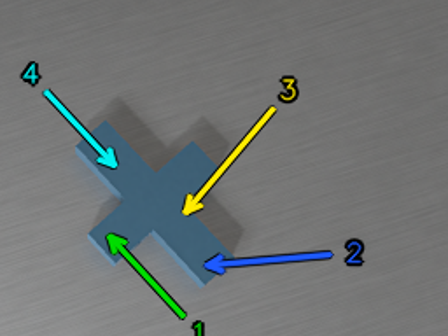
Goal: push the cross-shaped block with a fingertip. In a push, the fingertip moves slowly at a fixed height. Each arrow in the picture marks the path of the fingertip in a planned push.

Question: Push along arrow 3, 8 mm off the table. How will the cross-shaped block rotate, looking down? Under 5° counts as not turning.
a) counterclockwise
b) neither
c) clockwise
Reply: c
